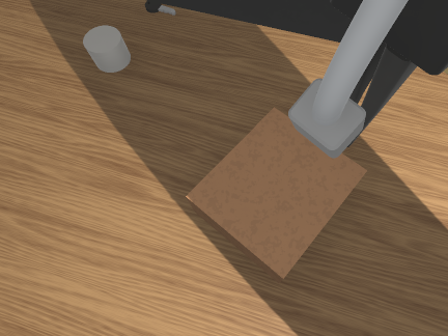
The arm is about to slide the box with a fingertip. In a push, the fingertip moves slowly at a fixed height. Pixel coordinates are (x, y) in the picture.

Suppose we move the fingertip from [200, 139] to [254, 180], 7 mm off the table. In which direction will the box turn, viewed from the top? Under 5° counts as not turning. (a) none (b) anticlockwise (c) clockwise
a
